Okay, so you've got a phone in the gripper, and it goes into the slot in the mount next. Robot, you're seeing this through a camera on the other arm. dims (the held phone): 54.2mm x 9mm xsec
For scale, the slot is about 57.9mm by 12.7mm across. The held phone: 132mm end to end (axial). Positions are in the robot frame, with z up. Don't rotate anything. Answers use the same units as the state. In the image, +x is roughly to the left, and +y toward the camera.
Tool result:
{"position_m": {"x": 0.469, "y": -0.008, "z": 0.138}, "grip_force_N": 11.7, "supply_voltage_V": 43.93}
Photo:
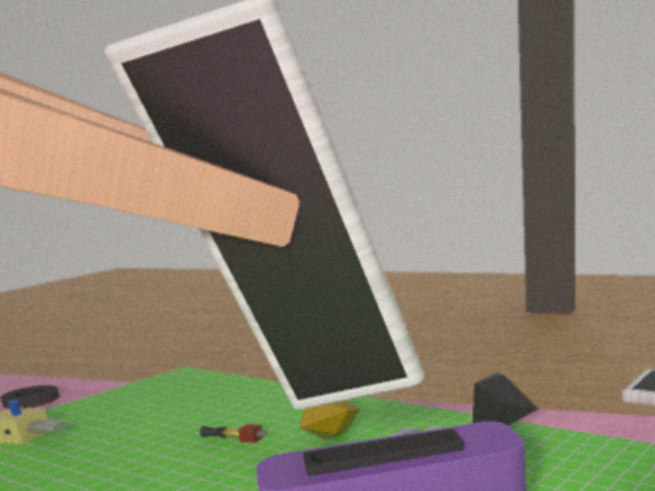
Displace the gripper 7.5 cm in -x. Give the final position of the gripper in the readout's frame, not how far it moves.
{"x": 0.394, "y": -0.008, "z": 0.138}
